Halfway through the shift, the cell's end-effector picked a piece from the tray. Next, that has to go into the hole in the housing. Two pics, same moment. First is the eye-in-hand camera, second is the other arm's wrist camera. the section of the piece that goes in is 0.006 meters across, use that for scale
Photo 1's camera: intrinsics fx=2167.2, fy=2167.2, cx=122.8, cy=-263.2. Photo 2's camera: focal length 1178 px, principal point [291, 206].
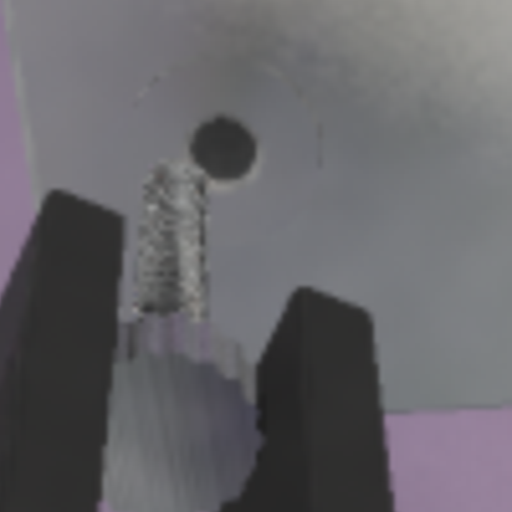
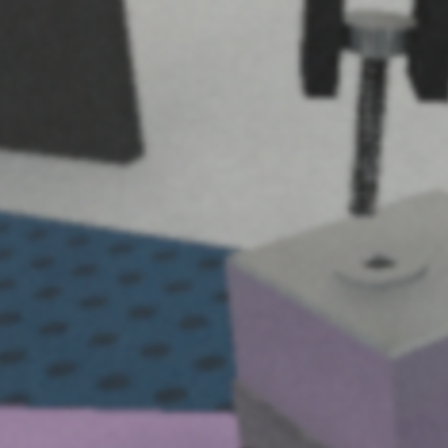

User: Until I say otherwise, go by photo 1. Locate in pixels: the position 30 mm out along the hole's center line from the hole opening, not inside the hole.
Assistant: [181, 291]

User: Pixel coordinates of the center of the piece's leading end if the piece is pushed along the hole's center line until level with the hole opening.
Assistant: [190, 142]

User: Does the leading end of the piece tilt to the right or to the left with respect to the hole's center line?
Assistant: left

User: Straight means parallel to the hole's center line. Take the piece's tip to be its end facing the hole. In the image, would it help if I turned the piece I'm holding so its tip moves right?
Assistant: Yes

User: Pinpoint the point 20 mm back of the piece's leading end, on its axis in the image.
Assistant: [170, 304]

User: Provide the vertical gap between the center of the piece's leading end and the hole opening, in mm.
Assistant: 10.6

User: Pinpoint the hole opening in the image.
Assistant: [222, 153]

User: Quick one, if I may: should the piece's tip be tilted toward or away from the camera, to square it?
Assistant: Away

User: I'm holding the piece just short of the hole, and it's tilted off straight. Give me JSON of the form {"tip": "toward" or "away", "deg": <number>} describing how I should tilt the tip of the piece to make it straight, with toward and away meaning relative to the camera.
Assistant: {"tip": "away", "deg": 3}

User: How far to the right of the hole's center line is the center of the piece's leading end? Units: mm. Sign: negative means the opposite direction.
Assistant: -3.1

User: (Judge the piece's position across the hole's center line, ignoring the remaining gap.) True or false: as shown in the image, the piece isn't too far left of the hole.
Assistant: False

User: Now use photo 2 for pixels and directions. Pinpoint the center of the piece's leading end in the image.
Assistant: [361, 213]

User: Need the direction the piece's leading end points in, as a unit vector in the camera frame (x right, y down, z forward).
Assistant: [-0.06, 0.92, 0.40]

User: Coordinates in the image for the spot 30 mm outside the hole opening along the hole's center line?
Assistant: [371, 115]

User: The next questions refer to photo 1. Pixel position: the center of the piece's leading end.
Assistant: [176, 186]

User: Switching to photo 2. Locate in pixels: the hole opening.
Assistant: [380, 261]

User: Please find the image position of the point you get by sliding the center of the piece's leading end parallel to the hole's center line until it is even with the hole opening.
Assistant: [364, 263]

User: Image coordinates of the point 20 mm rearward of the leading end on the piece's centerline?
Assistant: [370, 115]

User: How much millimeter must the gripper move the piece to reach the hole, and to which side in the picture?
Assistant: 3.0 mm to the right

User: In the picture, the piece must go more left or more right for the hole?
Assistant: More right

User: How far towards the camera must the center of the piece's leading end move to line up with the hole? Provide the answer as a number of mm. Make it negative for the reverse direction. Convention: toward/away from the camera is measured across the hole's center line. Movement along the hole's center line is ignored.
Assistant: -0.6
